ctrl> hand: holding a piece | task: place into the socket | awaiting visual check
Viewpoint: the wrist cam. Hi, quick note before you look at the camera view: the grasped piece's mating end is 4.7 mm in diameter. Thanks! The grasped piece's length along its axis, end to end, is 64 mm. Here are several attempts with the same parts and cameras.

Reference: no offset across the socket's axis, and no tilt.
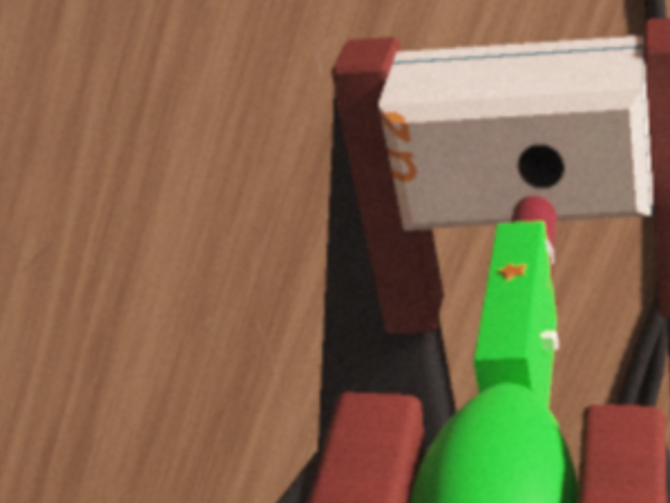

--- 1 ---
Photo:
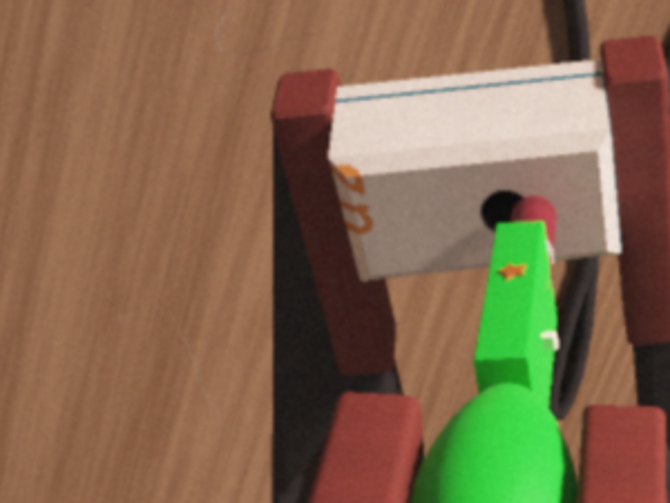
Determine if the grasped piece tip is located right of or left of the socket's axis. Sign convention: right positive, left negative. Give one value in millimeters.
3.0
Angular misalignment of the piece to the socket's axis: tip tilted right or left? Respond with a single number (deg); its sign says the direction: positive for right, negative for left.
5
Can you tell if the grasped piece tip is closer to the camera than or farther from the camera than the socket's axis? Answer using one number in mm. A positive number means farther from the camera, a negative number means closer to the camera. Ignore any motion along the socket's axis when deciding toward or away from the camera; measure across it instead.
0.2
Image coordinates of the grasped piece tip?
(534, 215)
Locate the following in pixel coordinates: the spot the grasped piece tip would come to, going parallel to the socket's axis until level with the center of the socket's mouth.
(534, 213)

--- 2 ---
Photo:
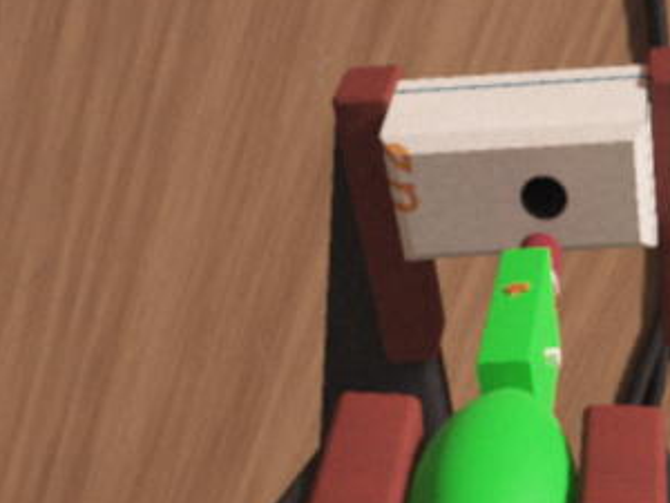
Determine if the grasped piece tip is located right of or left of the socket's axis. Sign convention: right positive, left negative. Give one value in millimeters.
0.3
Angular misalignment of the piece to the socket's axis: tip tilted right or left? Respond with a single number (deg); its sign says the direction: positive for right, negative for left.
1
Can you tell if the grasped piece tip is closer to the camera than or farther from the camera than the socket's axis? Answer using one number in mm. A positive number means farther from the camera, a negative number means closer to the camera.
2.3
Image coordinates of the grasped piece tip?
(540, 252)
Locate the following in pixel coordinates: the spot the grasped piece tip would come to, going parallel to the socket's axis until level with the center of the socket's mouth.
(544, 217)

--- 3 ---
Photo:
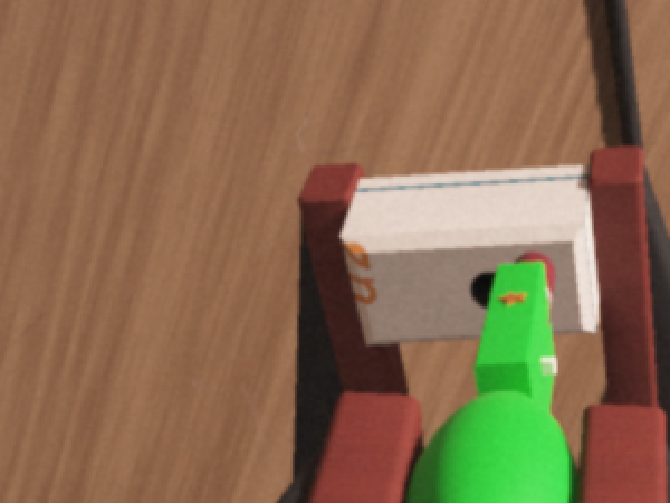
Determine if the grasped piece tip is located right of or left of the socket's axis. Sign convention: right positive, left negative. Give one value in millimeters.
4.3
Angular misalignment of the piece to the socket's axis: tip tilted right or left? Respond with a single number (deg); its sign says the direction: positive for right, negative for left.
1
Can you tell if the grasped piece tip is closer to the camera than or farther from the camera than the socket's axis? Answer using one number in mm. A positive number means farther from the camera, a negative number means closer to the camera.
-10.5
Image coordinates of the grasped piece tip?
(533, 272)
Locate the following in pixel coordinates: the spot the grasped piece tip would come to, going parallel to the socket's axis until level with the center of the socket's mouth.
(540, 217)

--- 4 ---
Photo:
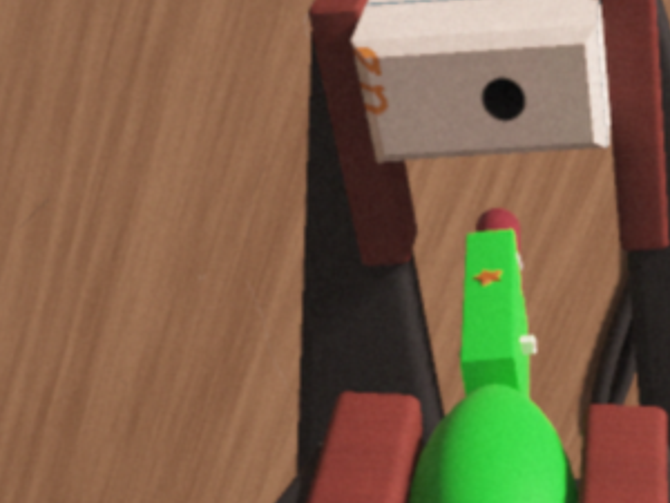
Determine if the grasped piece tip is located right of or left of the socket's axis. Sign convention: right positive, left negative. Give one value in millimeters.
1.9
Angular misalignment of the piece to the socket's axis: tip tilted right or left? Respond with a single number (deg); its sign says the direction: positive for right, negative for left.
-4
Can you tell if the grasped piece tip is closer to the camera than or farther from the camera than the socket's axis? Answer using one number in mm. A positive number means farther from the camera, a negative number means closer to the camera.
1.8
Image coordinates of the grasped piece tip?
(498, 227)
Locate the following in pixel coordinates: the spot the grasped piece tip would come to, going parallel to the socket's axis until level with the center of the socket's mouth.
(516, 118)

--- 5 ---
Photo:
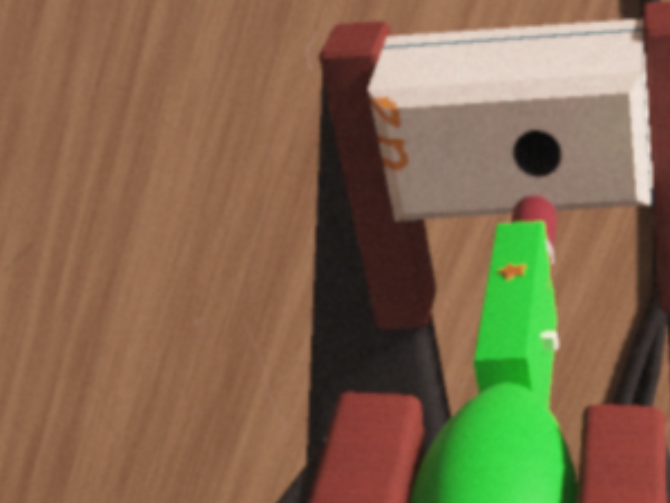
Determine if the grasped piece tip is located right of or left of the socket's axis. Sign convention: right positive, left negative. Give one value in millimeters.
0.5
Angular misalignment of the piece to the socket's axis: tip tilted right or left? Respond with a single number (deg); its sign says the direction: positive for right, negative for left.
0
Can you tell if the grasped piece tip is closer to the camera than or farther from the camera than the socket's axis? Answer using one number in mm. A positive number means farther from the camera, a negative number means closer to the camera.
3.5
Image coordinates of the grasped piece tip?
(534, 215)
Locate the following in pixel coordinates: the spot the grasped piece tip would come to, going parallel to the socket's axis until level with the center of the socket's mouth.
(538, 185)
